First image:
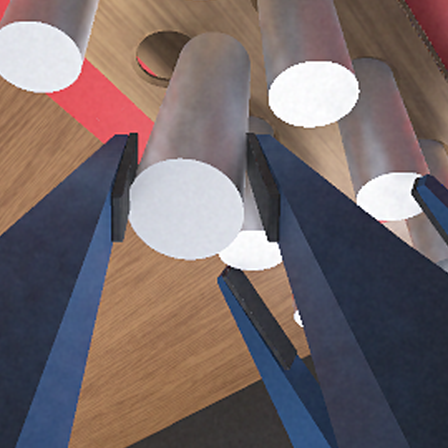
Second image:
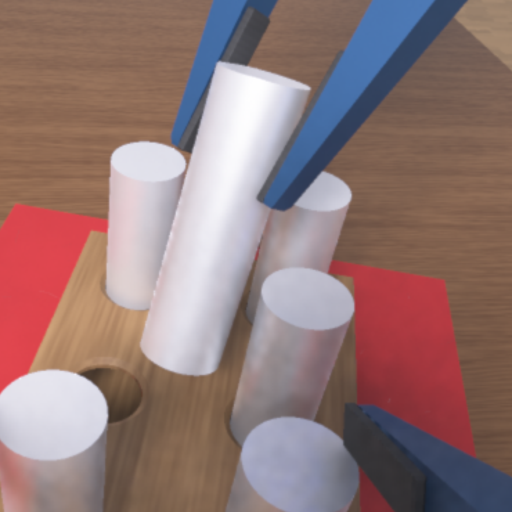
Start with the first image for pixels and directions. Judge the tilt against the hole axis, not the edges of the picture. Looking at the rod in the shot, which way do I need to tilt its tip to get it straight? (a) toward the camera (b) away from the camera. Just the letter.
a
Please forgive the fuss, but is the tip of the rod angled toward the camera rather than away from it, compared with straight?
No
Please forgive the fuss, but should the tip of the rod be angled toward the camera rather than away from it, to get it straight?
Yes
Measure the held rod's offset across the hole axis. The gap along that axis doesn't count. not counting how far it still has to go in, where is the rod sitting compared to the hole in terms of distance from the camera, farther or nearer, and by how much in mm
nearer, 15 mm
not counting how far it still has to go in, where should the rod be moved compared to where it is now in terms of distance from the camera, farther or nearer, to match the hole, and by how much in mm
farther, 15 mm
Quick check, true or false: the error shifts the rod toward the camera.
True
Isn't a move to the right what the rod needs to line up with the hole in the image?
No
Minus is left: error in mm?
16 mm
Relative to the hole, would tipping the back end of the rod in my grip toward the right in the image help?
Yes
